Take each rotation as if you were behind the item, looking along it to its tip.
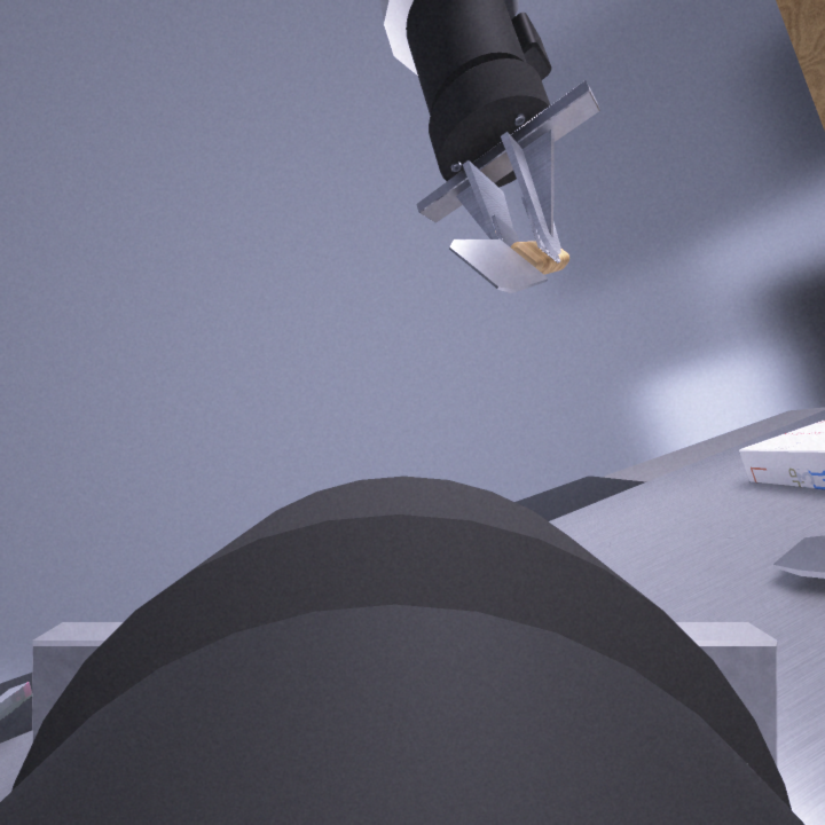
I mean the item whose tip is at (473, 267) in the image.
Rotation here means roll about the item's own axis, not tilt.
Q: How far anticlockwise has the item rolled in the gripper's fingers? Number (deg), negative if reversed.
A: -26
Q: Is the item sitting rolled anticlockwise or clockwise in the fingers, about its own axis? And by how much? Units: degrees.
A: 26° clockwise
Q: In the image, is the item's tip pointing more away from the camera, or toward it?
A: toward
